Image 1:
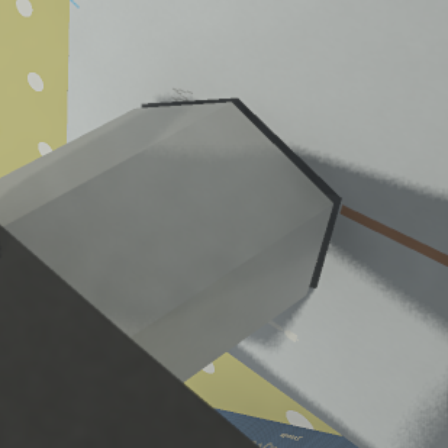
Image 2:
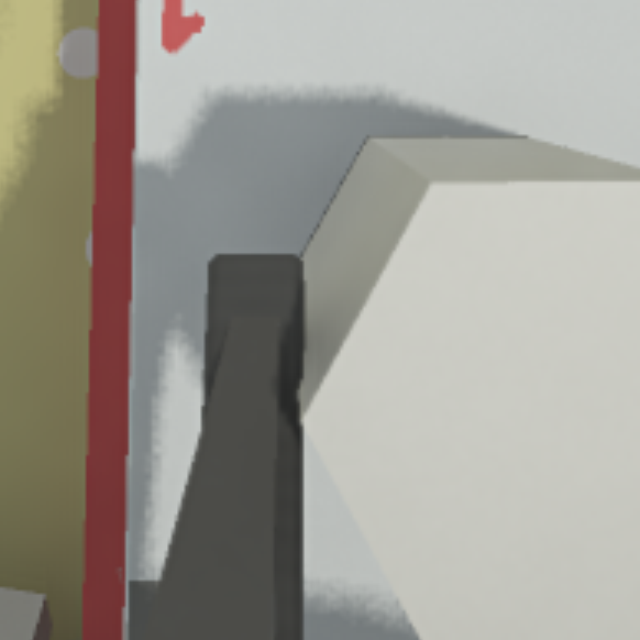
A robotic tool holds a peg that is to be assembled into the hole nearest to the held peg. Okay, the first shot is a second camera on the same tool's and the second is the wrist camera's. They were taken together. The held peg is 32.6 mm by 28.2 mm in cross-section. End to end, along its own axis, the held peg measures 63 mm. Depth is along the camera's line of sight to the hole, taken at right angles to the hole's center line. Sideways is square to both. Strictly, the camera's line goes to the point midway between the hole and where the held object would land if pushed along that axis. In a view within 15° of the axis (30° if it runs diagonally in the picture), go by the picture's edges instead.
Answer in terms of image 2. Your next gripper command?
It's lined up and straight, so slide it straight in.
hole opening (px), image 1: [222, 189]
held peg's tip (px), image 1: [214, 194]
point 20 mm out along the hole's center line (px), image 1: [124, 250]
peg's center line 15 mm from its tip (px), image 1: [141, 238]
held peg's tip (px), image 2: [450, 280]
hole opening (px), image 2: [449, 278]
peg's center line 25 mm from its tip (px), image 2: [483, 320]
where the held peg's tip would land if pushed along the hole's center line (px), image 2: [448, 278]
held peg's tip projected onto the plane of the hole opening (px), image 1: [222, 189]
